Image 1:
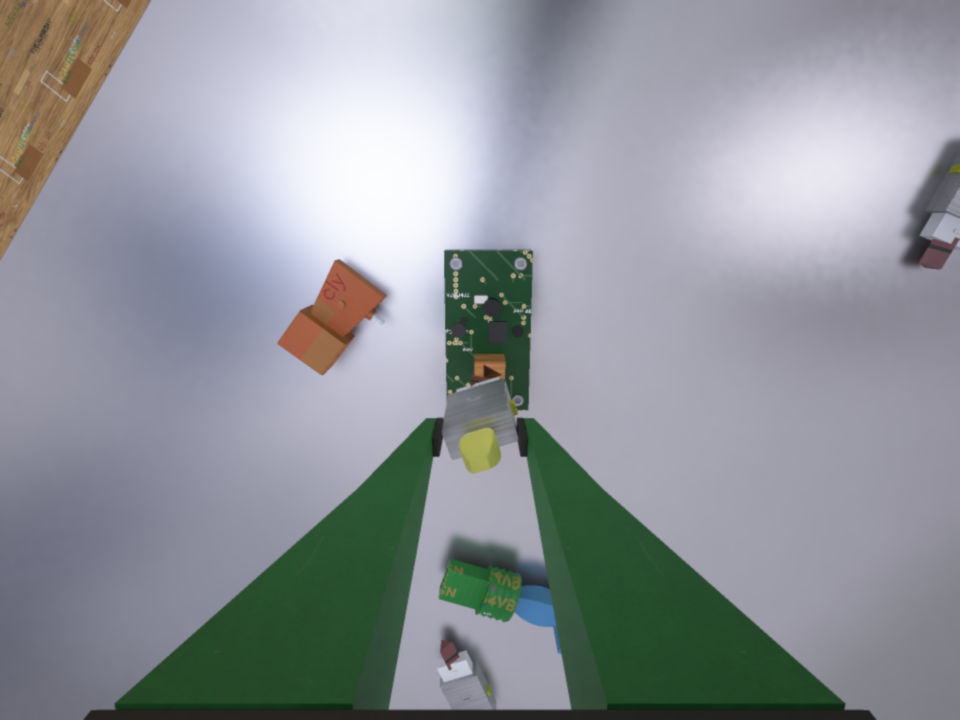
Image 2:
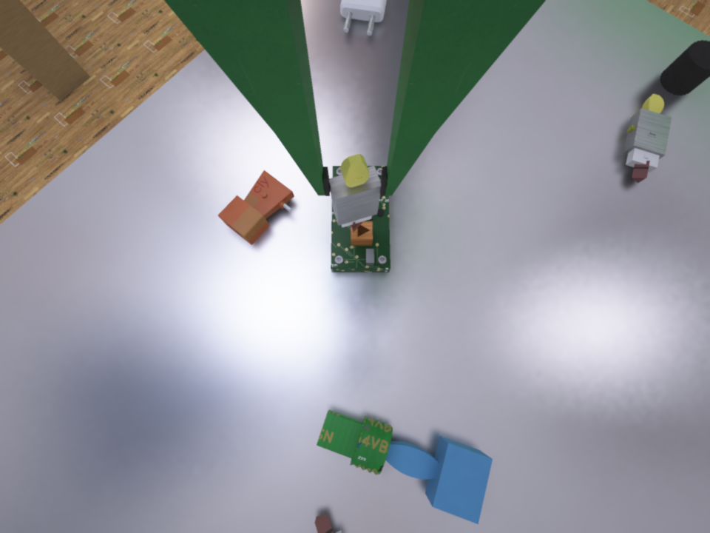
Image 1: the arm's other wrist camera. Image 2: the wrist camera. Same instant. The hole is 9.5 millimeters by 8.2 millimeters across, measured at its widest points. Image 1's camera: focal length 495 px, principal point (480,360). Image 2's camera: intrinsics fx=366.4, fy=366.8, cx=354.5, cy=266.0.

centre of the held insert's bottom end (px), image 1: (480,381)
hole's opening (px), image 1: (489,374)
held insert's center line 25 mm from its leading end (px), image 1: (480,402)
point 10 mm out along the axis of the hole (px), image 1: (490,381)
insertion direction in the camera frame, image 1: [0.00, -0.27, 0.96]
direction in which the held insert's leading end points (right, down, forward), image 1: [0.00, -0.27, 0.96]
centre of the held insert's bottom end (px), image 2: (355,225)
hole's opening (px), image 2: (361,230)
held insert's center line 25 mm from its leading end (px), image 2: (355,208)
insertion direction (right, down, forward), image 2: [0.00, 0.25, 0.97]
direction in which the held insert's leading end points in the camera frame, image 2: [0.00, 0.25, 0.97]
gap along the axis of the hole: 9.4 mm
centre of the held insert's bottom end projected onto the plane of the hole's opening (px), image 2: (355,230)
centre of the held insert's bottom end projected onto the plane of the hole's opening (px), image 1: (480,375)
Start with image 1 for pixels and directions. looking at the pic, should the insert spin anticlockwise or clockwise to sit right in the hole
clockwise
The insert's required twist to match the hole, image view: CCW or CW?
CW
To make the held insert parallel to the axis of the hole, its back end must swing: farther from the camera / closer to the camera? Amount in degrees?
0°
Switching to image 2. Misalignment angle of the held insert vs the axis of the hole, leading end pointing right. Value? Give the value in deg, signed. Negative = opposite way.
0
